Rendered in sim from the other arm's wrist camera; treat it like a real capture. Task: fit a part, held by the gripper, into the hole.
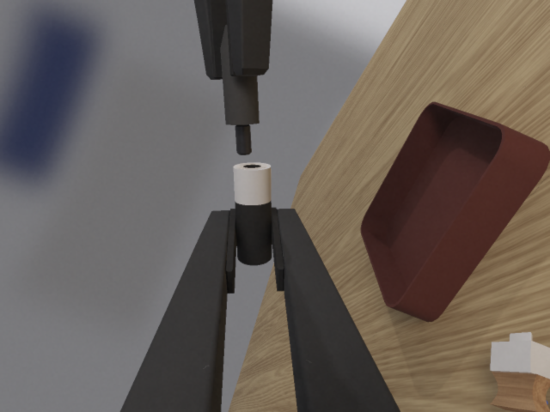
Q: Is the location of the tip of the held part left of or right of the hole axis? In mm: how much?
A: 2.6 mm left
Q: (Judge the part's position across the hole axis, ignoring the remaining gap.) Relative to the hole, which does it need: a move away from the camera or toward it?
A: toward
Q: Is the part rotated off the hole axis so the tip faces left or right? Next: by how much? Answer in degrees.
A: 1 degree right
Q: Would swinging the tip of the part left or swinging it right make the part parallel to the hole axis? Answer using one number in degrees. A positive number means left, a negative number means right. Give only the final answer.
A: 1
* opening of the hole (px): [252, 166]
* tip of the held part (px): [244, 154]
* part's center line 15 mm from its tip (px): [241, 112]
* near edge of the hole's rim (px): [252, 168]
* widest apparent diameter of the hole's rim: 18 px
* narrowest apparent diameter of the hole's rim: 4 px
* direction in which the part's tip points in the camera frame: [0.03, 0.96, 0.28]
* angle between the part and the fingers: 0 degrees
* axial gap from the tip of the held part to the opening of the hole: 2.5 mm
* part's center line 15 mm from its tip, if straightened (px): [242, 112]
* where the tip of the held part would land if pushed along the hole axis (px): [244, 161]
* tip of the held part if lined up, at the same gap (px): [251, 159]
